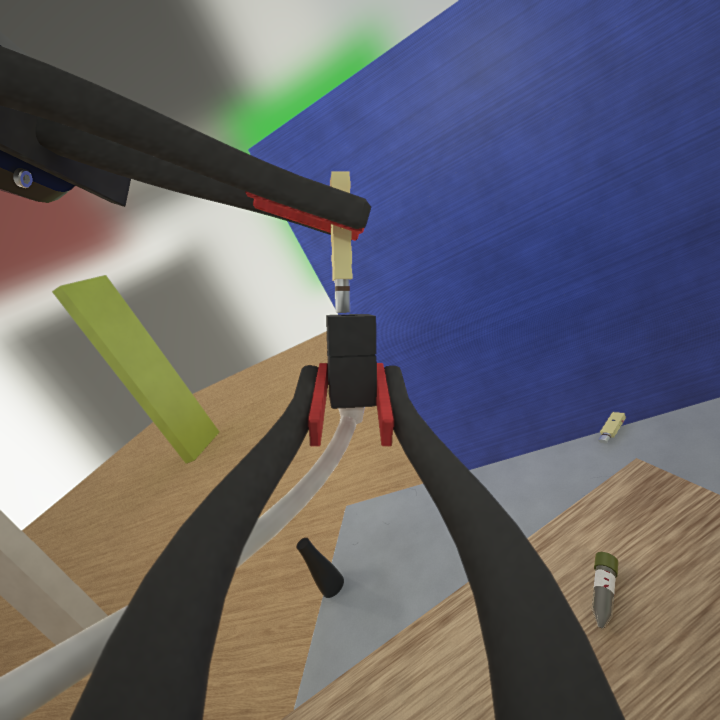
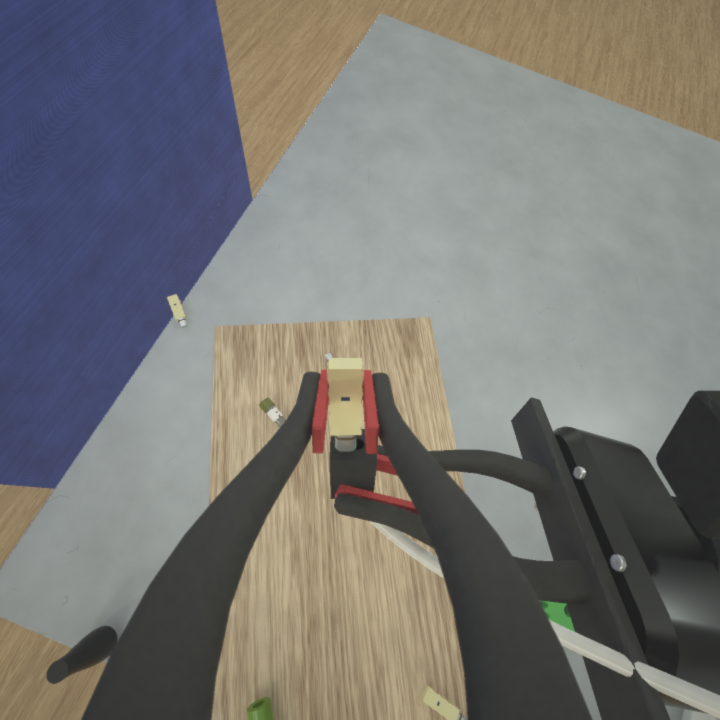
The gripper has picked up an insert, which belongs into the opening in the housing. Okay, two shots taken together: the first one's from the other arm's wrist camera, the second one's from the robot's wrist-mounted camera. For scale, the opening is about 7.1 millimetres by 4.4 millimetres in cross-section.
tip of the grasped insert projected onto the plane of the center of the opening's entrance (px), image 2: (345, 447)
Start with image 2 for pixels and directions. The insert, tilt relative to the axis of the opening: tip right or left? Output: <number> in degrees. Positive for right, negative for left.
0.7
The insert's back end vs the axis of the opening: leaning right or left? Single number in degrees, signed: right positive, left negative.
-0.7
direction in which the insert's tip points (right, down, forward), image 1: [0.02, 0.99, 0.15]
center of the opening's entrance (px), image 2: (353, 444)
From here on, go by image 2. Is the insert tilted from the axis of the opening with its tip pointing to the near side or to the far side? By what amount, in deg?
0.0°
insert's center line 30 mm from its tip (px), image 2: (345, 378)
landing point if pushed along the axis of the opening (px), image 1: (343, 315)
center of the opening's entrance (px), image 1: (349, 315)
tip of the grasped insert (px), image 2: (345, 446)
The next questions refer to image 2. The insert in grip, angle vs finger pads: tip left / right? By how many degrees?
right, 0.8°
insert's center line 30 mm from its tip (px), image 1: (339, 198)
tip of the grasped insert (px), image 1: (343, 312)
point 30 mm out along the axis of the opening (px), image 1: (346, 198)
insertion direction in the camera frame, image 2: [-0.03, 0.76, 0.65]
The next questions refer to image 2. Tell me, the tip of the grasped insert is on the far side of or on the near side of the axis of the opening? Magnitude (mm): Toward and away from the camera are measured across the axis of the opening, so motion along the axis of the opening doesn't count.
near side, 2 mm
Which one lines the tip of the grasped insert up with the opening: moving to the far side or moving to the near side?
far side
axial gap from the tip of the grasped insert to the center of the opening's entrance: 1 mm
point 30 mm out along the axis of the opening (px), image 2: (355, 376)
